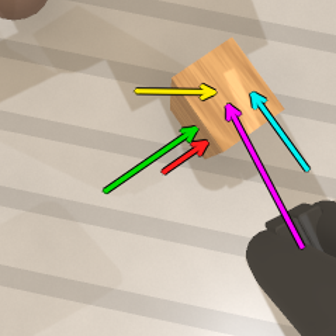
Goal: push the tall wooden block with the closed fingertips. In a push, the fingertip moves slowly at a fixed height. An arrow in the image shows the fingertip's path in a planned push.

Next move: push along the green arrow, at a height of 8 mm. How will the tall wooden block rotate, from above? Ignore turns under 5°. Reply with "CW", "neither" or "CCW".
neither
